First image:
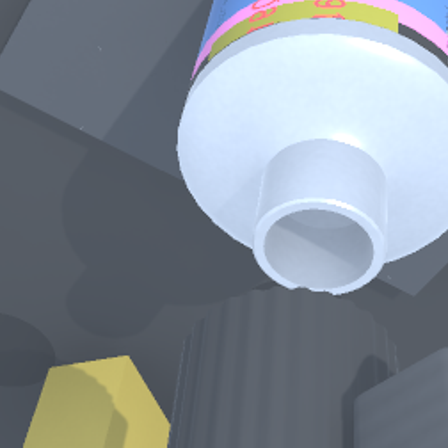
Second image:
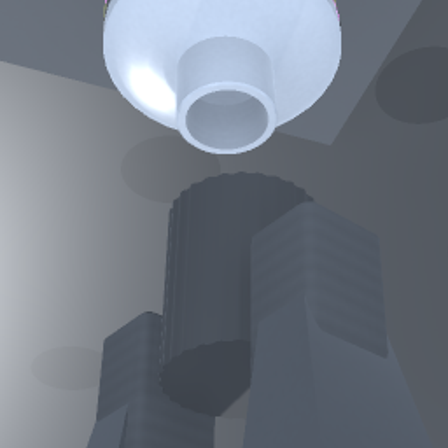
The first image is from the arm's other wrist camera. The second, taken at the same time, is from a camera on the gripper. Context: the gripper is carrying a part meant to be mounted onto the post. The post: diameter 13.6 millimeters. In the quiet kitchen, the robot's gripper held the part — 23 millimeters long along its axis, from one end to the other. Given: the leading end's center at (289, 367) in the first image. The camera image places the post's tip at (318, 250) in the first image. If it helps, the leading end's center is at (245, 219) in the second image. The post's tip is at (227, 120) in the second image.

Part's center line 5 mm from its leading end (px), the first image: (287, 413)
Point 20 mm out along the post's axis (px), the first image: (301, 420)
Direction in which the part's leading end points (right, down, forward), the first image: [0.03, -0.50, 0.86]
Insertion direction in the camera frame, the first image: [0.09, -0.55, 0.83]
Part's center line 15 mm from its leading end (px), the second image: (243, 322)
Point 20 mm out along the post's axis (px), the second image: (232, 235)
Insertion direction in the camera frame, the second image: [-0.10, -0.76, 0.64]
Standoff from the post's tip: 16.1 mm
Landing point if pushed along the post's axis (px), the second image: (239, 128)
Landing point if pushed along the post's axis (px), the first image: (304, 235)
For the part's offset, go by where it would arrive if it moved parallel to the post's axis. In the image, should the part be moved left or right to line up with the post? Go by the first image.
Right
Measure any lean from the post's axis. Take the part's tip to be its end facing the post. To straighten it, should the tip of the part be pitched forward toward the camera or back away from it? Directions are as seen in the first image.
The tip should be pitched forward toward the camera.
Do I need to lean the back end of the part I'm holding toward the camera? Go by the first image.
No.
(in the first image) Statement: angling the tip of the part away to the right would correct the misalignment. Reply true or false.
true
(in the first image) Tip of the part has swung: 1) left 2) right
1
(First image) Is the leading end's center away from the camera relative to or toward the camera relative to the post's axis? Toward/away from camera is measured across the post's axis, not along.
Toward
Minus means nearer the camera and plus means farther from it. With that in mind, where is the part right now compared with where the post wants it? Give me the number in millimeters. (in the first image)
-1.8 mm
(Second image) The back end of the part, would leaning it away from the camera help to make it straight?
No
